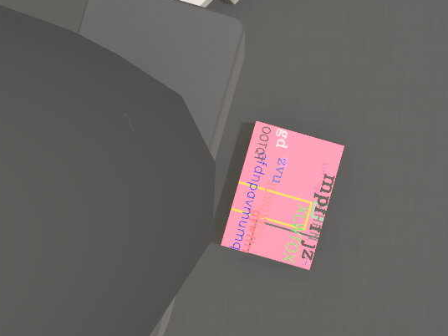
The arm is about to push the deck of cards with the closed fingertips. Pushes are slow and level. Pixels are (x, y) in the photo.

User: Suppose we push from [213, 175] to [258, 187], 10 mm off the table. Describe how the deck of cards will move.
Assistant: It slides along with almost no turn.

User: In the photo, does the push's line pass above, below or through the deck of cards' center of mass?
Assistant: Through it

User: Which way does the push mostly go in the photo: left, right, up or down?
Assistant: right
